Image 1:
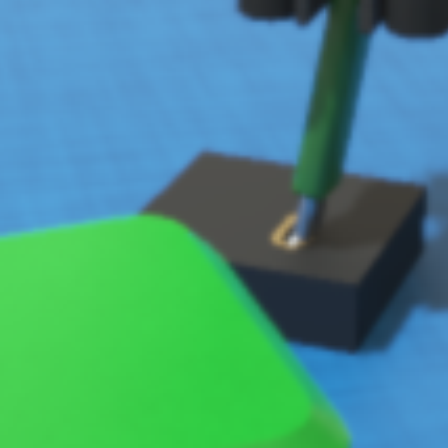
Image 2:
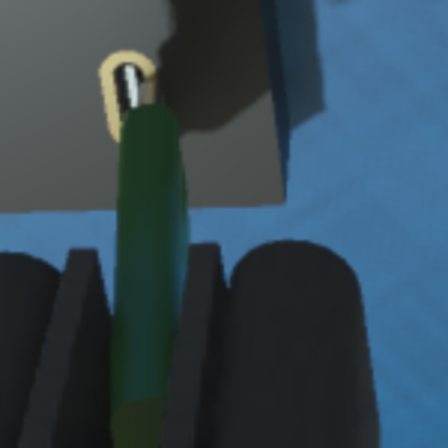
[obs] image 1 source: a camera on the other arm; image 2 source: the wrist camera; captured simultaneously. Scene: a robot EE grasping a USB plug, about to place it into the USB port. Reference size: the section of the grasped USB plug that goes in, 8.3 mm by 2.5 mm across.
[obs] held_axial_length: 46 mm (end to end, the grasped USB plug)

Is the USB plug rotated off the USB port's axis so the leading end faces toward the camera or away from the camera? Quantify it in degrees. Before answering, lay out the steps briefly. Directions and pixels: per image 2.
Leading end at (154, 118)
30 mm back along its center line: (154, 314)
If it were straight, that would be at (102, 364)
The difference has a component of 53.6 px toward the camera
At about 10.0 px/mm, that's 53.6 / 10.0 = 5.4 mm
Its rear end leans asin(5.4 / 30) = 10° that way, so its leading end points away from the camera
So: away, 10°
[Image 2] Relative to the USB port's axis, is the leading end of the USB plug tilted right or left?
left
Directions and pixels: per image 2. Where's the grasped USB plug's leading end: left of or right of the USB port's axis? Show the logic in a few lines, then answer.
Leading end at (154, 118), USB port at (132, 100)
Gap along the axis ≈ 0.7 mm
Pushed straight in, it lands at (155, 114)
Its miss has a component of 24.8 px right
Scale that way ≈ 10.38 px/mm
Offset = 24.8 / 10.38 = 2.4 mm
So: right
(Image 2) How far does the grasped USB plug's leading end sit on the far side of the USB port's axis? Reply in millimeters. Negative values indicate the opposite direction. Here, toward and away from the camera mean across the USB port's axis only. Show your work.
Image 2: leading end at (154, 118), USB port at (132, 100)
Image 1: leading end at (307, 232), USB port at (298, 229)
Let g be the gap along the axis, d the offset away from image 2's camera, and s the offset to the right in image 2
s ≈ 2.4 mm
In image 2 it looks 1.2 mm out along the axis: 0.61 g + 0.79 d - 0.01 s = 1.2
In image 1 it looks -0.3 mm out along the axis: 0.9 g - 0.35 d - 0.27 s = -0.3
Solving: g = 0.8 mm, d = 1.0 mm
So: 1.0
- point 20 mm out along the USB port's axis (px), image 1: (298, 100)
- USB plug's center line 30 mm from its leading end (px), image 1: (348, 30)
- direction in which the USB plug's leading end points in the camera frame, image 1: [-0.20, 0.87, 0.45]
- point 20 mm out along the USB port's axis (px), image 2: (98, 248)
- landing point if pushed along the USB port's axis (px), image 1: (307, 236)
